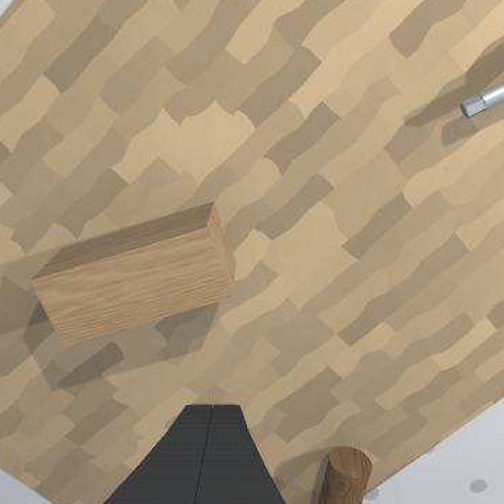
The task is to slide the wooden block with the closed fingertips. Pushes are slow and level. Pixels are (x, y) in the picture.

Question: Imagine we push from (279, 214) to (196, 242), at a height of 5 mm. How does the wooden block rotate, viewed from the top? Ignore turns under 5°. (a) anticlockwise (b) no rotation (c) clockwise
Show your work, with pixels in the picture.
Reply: In the picture, it goes mostly left.
The center of mass is at (141, 271). Projected to the push's height, it's at (148, 258).
The push's line passes through the center of mass.
Pushing left, through the center of mass, slides it with almost no turn.
Answer: b
